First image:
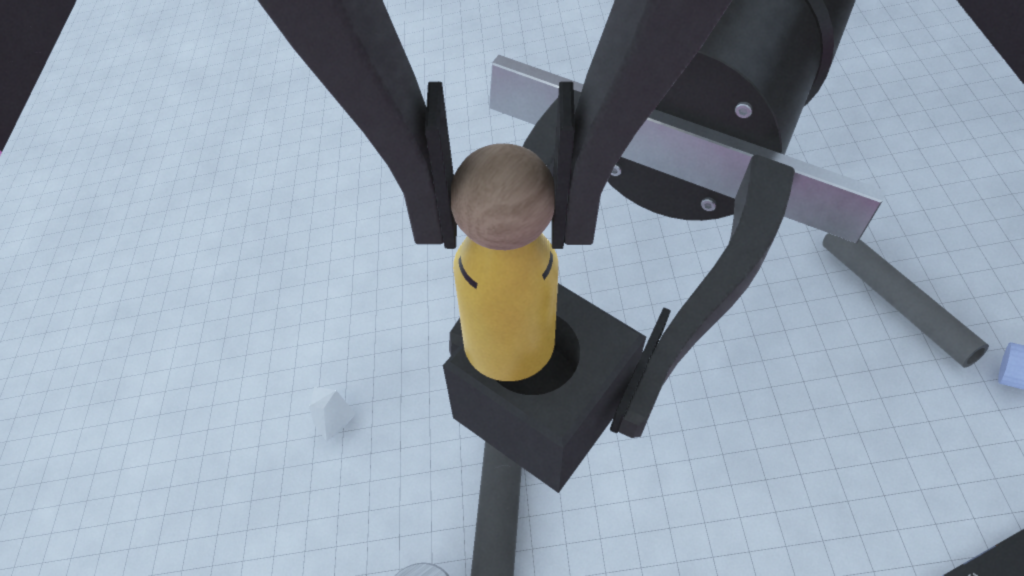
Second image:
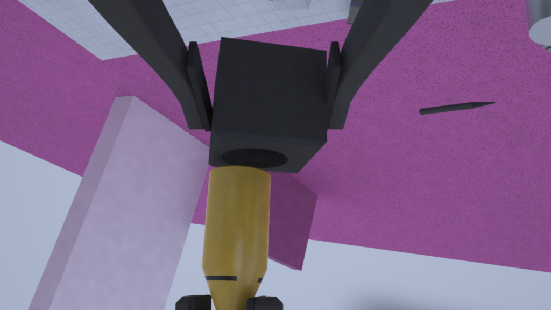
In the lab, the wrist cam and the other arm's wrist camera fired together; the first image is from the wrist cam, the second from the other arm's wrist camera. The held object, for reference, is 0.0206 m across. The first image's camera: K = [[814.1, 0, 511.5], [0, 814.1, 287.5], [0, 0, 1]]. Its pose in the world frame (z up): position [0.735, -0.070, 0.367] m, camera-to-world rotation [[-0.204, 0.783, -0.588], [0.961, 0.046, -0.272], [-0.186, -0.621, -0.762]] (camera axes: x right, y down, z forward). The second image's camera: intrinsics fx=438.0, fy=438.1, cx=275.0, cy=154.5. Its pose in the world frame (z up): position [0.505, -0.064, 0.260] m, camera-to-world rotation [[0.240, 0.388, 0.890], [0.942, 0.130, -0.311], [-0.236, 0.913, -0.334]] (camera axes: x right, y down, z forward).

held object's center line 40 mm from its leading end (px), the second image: (232, 299)
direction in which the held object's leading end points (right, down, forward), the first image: [0.02, 0.54, 0.84]

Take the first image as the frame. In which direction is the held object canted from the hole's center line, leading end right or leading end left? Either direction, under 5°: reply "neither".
neither
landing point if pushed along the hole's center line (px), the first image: (509, 350)
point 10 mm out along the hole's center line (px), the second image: (253, 188)
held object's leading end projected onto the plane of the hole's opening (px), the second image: (241, 160)
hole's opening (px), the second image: (254, 159)

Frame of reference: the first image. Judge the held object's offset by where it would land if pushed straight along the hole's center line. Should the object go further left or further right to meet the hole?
right
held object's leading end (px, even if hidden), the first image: (509, 341)
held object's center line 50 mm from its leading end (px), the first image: (503, 203)
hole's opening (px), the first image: (531, 350)

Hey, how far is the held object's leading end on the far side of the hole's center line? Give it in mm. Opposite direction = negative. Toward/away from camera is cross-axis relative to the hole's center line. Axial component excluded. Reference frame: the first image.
0
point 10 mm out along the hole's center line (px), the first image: (532, 329)
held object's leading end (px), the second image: (240, 173)

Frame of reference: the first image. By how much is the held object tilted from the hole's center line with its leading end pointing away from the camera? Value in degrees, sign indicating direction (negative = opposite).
-0.6

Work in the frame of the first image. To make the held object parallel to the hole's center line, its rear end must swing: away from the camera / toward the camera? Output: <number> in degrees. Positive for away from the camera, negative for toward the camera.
-0.6
